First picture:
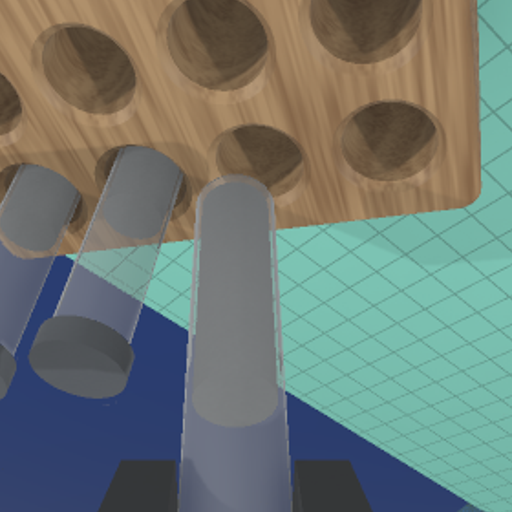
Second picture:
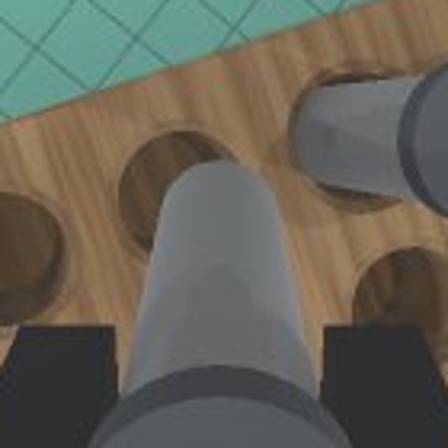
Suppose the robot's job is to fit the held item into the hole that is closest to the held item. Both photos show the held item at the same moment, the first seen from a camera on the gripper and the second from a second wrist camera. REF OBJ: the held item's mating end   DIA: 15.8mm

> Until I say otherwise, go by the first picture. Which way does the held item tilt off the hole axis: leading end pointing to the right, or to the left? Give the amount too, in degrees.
8° left

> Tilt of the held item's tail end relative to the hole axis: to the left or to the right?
right

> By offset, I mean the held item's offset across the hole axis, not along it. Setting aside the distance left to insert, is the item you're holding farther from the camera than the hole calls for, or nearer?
Nearer

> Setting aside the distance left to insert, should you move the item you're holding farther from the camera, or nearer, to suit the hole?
Farther

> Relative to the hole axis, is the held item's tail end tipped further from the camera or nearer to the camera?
nearer

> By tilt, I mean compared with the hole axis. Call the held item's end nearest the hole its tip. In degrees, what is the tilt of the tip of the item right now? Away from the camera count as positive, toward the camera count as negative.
+10°

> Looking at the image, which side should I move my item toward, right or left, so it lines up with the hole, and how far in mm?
Right, 3 mm
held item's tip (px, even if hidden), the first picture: (235, 205)
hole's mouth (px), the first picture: (258, 169)
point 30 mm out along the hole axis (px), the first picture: (233, 272)
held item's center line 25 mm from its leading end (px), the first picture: (235, 287)
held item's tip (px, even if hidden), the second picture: (219, 217)
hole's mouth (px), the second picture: (185, 197)
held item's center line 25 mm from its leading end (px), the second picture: (219, 264)
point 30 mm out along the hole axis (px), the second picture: (221, 211)
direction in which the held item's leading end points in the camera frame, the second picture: [0.00, -0.20, 0.98]
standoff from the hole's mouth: 14 mm
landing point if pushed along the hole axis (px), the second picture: (203, 210)
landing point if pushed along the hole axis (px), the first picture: (246, 160)

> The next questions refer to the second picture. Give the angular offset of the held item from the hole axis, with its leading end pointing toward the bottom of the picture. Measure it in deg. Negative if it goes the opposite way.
-8

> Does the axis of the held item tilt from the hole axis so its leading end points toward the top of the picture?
yes

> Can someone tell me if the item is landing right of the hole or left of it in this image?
It's landing right of it.

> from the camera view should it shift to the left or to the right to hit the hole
to the left
